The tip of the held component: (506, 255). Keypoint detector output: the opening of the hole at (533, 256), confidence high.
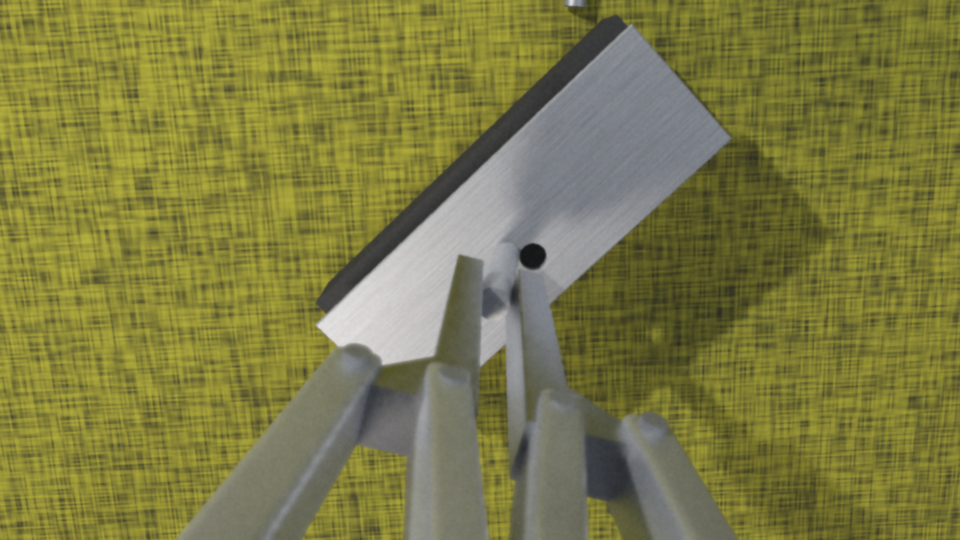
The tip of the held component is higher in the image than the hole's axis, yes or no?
yes
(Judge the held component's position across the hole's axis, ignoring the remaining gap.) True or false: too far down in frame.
False
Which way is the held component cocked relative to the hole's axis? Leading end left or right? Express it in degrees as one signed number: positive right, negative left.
6
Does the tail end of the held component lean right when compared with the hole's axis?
no
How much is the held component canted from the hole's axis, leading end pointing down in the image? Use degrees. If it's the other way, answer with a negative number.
1
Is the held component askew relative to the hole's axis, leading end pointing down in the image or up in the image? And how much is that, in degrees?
down, 1 degree
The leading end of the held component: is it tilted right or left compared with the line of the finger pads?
right
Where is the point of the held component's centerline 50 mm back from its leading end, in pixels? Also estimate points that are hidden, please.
(494, 299)
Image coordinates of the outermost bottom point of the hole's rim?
(532, 270)
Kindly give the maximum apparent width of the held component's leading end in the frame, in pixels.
26 px
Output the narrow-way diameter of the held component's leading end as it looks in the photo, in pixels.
26 px
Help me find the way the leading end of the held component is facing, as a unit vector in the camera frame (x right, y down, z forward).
[0.08, -0.20, 0.98]
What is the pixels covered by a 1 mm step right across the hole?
3.7
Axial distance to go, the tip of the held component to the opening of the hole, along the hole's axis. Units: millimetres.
Hard to tell when looking along the axis: about 0 to 23 mm. A side view would settle it.
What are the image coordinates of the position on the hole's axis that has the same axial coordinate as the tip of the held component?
(533, 258)
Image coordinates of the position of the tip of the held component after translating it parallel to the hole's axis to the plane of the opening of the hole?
(506, 253)
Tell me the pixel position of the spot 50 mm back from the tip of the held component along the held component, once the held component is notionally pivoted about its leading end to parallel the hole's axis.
(518, 304)
